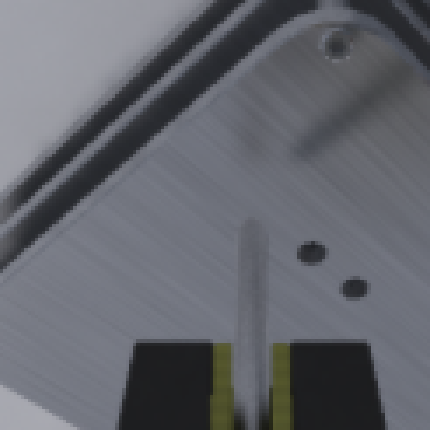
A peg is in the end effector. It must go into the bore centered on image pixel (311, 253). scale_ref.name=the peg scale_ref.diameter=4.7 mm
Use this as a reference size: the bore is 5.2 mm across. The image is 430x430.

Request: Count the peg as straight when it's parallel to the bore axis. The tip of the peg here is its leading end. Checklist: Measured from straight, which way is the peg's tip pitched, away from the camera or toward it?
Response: The tip is pitched 2.7° away from the camera.

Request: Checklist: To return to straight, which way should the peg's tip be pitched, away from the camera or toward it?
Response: The tip should be pitched 2.7° toward the camera.

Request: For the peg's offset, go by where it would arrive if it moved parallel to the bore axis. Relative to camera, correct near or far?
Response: Far

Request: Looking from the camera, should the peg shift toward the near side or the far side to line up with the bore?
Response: Far side

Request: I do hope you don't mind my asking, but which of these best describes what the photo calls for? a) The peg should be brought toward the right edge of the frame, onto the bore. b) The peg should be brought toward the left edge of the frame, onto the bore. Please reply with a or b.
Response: a

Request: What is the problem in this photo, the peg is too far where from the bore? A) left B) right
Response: A

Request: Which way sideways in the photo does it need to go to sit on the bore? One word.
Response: right
